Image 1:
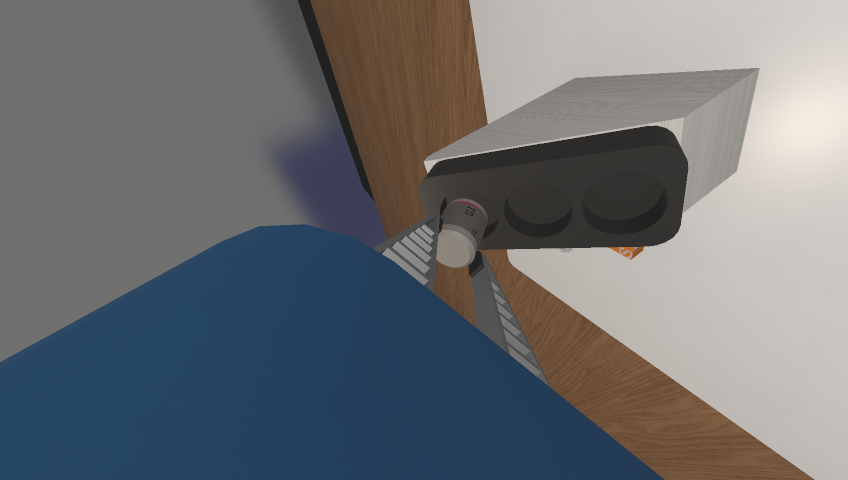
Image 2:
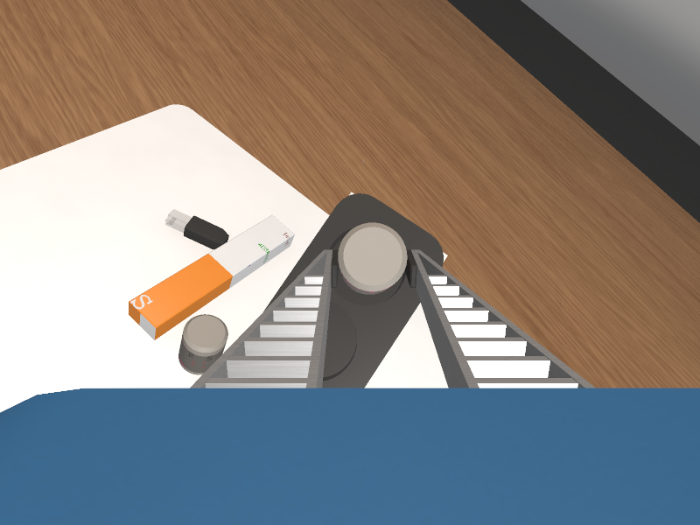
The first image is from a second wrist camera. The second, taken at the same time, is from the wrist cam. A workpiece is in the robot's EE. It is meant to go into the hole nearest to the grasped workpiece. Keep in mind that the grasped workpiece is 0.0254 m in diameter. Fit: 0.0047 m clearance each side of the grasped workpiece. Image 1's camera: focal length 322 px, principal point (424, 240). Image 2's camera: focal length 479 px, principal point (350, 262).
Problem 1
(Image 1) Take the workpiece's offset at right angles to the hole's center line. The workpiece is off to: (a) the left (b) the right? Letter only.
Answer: a
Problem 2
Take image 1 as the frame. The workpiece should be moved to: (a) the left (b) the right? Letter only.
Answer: b
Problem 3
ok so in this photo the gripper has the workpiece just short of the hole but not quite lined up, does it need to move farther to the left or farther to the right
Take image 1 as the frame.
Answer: farther to the right
